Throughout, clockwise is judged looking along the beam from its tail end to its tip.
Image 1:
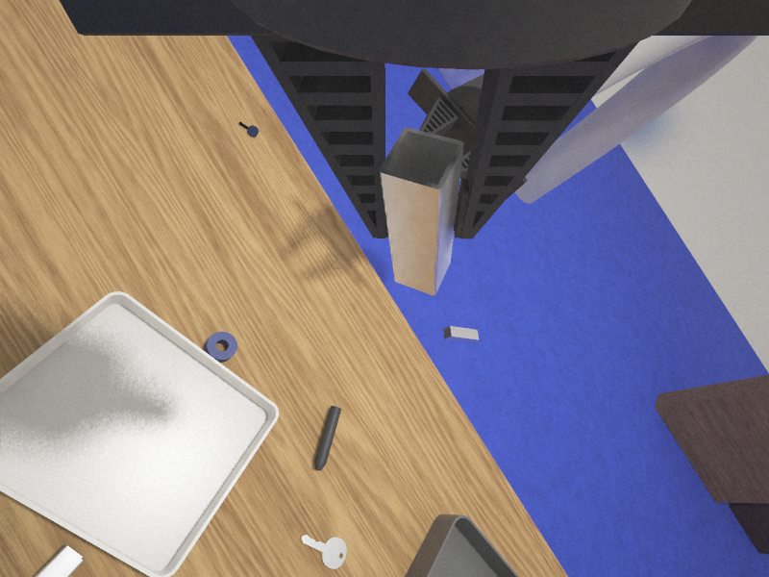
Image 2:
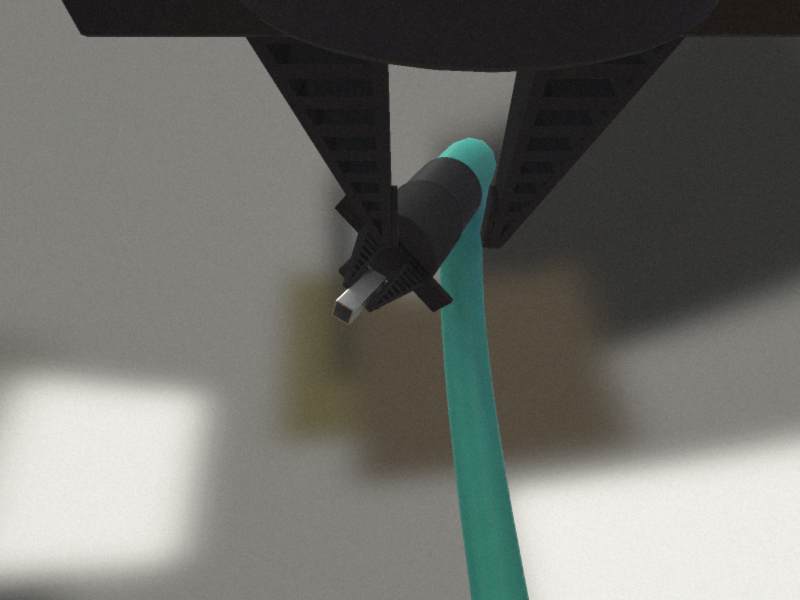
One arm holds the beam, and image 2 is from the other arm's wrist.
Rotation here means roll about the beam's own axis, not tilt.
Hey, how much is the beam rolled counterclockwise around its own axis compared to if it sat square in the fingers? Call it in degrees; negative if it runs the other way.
-24
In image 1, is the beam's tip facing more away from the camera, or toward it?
away
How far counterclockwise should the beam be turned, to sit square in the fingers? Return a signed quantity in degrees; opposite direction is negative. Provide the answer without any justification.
24
